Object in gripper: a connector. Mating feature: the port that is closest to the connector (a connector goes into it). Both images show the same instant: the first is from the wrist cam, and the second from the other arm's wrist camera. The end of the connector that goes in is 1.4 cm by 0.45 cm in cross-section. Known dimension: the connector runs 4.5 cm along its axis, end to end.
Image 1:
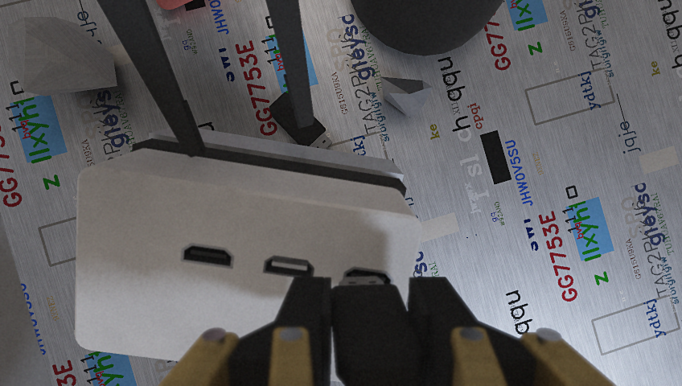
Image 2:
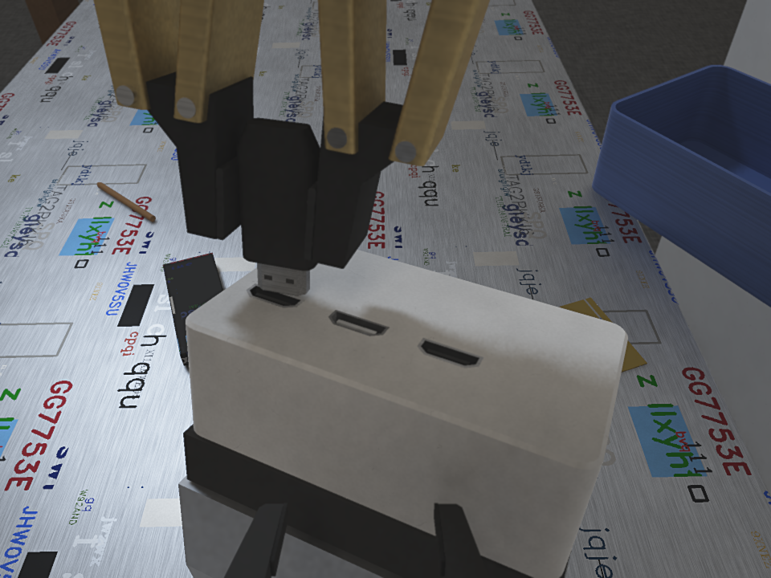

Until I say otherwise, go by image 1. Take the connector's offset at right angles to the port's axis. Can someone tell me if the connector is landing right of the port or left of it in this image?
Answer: It's landing left of it.

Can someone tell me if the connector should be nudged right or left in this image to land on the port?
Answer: It should be nudged right.

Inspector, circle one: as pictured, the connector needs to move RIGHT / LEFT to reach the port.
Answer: Right

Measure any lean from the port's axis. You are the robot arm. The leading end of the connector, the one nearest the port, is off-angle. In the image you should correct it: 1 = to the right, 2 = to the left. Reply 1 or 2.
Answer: 1

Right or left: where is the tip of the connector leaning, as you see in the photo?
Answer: left

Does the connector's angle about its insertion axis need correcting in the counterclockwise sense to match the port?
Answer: No.

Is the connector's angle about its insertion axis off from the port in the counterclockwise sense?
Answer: Yes.
